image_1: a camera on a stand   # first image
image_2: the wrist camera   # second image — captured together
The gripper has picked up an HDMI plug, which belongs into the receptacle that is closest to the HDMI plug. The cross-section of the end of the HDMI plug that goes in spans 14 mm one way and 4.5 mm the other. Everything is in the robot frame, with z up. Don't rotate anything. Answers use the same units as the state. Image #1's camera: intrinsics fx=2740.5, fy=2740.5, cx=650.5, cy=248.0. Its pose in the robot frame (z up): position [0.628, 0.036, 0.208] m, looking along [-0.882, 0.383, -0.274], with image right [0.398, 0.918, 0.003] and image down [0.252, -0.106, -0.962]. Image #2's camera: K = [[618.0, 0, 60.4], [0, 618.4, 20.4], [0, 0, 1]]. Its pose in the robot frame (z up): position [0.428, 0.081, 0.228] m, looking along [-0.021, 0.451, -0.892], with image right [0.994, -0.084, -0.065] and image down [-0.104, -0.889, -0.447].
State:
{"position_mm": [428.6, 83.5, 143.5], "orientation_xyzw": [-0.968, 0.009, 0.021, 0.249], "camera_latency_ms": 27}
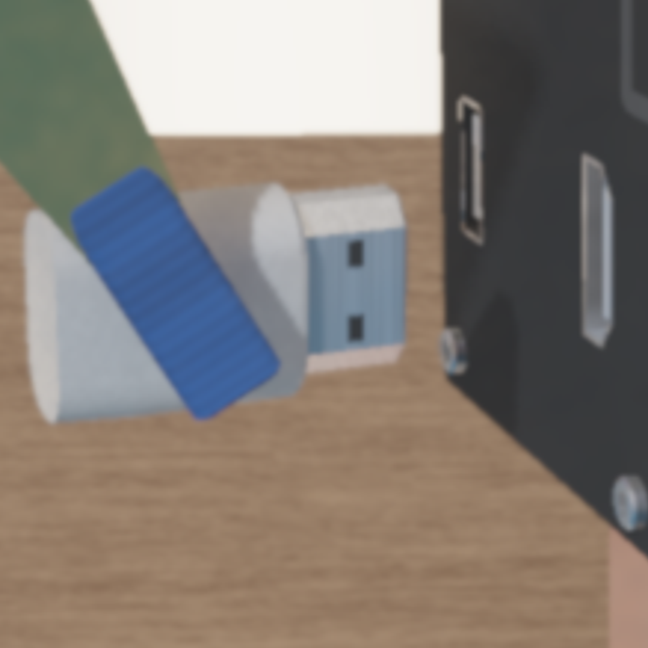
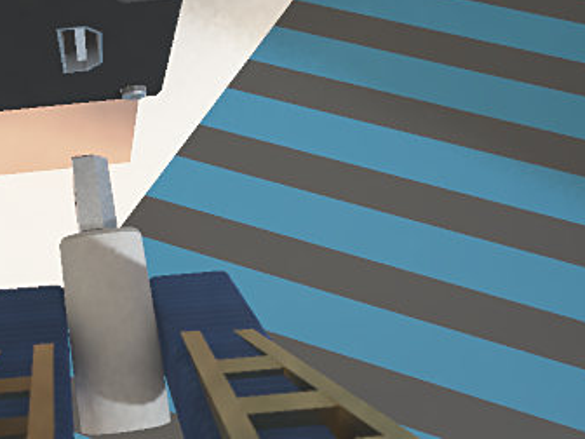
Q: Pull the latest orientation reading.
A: [-0.968, 0.009, 0.021, 0.249]
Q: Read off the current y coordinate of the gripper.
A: 83.5 mm
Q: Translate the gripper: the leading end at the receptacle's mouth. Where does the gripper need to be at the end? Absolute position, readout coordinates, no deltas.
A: [429.3, 100.5, 143.7]
